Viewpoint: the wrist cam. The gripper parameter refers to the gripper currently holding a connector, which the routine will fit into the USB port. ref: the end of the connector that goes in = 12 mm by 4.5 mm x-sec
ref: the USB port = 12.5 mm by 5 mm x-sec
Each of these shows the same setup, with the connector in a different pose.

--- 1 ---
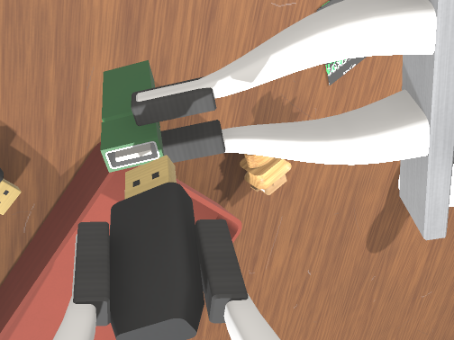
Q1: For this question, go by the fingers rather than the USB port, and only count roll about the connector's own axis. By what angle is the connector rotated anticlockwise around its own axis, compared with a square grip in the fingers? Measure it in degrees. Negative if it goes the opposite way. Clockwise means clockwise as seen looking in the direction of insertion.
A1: 31
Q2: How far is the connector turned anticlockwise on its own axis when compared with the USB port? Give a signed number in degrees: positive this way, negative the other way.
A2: 15
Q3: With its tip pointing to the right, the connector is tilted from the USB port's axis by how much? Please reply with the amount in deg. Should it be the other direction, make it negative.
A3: 2
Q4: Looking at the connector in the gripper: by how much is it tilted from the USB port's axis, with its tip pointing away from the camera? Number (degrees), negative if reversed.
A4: -5
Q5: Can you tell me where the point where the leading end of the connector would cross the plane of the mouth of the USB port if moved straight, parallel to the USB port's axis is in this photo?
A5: (148,156)
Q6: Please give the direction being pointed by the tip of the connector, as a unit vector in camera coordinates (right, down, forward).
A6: [0.02, -0.64, 0.77]
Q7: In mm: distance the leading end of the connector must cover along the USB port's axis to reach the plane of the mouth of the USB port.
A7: 5.0 mm

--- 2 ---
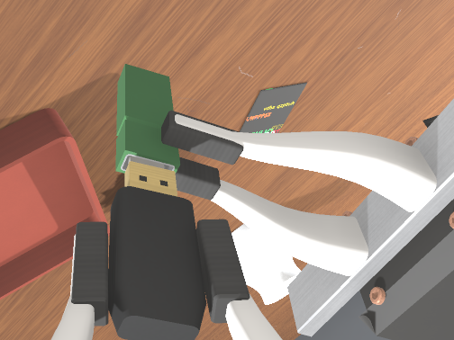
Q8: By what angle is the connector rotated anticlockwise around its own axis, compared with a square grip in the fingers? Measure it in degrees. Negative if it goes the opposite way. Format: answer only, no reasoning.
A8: -17
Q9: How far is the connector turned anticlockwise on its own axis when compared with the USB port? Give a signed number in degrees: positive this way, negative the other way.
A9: 2
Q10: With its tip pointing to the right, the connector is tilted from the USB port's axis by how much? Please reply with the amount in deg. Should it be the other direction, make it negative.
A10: 0
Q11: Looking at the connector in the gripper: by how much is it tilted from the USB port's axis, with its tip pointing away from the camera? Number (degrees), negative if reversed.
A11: 1
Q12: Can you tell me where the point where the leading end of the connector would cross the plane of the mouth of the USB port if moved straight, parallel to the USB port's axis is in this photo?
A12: (149,163)
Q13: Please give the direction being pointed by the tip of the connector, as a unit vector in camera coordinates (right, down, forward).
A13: [0.01, -0.60, 0.80]
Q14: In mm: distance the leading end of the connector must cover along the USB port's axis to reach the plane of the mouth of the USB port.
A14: 3.3 mm

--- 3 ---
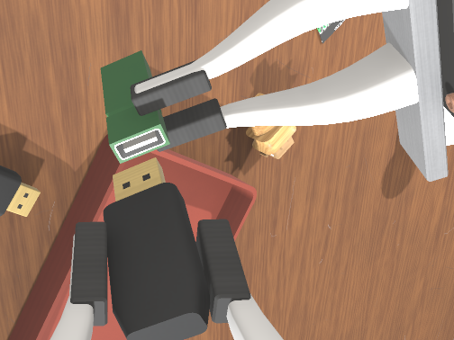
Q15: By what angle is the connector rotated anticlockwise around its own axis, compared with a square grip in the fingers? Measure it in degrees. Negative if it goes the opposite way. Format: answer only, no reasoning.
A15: 25
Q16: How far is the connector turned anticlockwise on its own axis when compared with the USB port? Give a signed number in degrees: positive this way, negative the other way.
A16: 2
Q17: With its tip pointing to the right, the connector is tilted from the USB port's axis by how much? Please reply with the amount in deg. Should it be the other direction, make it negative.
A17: 0
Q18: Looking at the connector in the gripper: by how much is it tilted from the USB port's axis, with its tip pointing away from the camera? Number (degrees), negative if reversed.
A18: -1
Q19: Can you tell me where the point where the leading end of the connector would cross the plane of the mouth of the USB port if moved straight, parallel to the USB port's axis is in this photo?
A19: (132,141)
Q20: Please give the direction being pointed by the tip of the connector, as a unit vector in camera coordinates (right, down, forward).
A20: [-0.10, -0.60, 0.79]
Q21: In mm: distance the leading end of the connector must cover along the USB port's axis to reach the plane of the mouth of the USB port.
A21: 12.7 mm

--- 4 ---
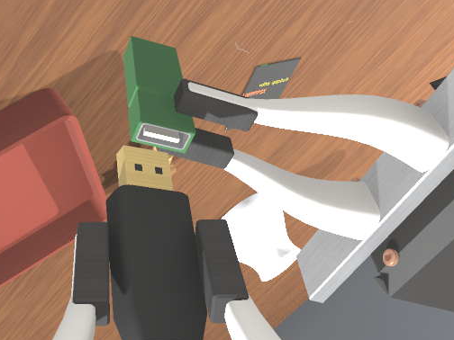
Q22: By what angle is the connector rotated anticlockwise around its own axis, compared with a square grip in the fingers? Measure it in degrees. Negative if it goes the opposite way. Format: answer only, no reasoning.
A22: -23
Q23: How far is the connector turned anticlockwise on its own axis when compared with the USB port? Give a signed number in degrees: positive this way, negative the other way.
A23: -5
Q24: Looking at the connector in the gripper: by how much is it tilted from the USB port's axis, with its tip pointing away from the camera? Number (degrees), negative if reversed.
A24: -17
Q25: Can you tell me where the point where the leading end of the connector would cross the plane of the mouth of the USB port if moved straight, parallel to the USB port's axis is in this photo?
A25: (139,133)
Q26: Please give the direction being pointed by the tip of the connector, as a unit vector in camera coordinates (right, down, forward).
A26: [-0.07, -0.83, 0.56]
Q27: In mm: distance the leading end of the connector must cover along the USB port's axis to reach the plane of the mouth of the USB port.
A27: 7.8 mm

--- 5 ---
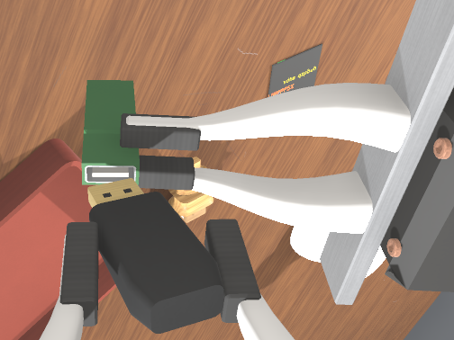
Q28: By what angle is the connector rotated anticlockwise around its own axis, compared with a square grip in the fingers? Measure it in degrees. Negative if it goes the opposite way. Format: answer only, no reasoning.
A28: 2
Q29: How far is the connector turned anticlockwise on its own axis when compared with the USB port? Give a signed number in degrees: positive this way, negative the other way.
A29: 2
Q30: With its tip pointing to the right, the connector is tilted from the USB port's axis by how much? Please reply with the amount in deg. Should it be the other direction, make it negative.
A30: -18
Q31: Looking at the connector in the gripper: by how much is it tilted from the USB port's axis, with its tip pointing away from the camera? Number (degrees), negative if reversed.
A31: 12
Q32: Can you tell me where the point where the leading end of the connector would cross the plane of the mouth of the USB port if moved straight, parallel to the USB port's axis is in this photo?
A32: (110,174)
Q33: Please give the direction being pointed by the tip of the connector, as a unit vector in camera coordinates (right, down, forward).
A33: [-0.33, -0.39, 0.86]
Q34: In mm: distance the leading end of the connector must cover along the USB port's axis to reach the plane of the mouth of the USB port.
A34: 5.9 mm
